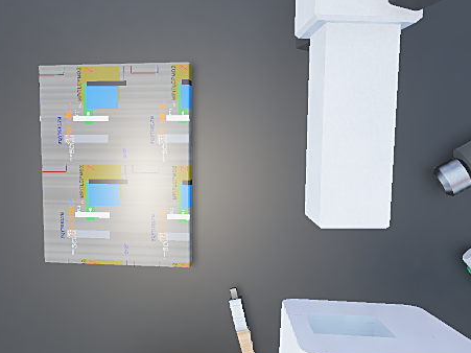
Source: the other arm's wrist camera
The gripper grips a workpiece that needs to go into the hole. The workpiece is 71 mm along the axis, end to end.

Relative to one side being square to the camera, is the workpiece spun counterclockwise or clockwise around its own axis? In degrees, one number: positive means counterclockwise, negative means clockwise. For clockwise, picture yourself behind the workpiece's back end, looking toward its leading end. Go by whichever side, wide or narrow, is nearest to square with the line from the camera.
16
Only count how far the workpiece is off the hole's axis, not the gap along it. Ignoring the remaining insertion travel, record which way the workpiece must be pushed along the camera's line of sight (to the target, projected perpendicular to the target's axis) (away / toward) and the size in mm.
Toward, 1.9 mm
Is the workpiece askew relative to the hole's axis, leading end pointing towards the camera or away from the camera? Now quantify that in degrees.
away, 8°
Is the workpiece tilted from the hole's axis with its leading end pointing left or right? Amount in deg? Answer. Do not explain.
right, 1°
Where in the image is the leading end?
(344, 221)
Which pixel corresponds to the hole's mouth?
(346, 324)
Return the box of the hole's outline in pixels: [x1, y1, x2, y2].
[303, 312, 397, 338]
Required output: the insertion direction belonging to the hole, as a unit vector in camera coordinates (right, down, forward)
[-0.05, 1.00, 0.01]
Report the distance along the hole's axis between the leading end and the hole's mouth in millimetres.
26.6 mm
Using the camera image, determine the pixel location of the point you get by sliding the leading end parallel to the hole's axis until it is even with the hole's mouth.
(338, 321)
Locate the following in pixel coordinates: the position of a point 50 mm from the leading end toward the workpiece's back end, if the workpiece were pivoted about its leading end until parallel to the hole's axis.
(354, 33)
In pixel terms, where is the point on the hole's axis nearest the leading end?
(352, 222)
